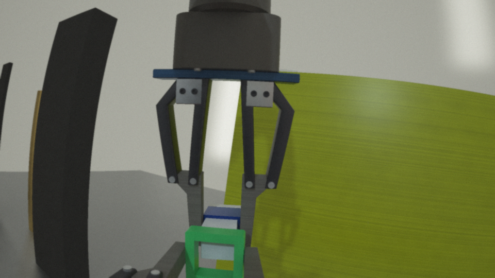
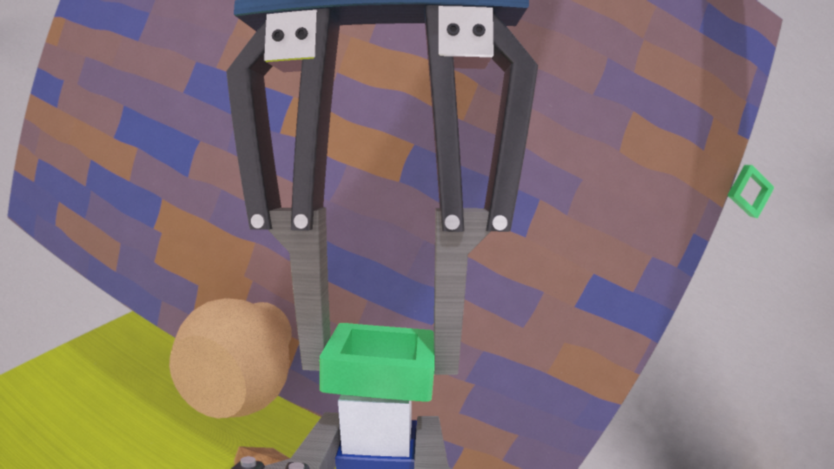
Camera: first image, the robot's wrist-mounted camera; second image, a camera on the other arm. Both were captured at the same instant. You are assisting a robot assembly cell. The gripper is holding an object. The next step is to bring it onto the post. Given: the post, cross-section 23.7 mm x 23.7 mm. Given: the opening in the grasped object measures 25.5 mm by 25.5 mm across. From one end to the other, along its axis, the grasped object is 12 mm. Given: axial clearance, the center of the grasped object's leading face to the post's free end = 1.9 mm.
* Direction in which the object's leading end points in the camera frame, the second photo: [-0.07, 0.99, 0.13]
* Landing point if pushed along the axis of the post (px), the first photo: [217, 251]
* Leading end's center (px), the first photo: [216, 252]
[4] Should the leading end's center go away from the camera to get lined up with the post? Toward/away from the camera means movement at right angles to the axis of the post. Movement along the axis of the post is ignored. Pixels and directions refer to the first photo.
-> No
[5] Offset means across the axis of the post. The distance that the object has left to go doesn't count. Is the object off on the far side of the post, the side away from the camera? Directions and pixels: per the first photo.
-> Yes
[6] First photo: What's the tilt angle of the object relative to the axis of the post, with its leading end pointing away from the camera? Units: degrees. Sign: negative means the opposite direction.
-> -2
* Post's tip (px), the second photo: [377, 386]
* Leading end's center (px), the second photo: [380, 374]
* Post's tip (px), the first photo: [218, 244]
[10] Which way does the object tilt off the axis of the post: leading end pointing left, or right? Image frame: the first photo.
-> Right
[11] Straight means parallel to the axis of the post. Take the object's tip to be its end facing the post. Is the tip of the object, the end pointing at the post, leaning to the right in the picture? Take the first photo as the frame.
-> Yes
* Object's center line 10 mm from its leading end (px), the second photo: [381, 349]
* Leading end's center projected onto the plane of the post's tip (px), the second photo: [380, 379]
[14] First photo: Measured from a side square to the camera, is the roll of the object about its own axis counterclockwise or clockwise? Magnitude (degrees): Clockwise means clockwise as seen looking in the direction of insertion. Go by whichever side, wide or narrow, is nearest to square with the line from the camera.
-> Counterclockwise, 19°
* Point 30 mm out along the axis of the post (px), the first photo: [212, 262]
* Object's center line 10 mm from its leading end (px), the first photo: [214, 259]
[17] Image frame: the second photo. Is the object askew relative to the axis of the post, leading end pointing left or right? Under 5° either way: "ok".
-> ok
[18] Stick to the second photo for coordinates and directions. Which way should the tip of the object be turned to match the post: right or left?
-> Right
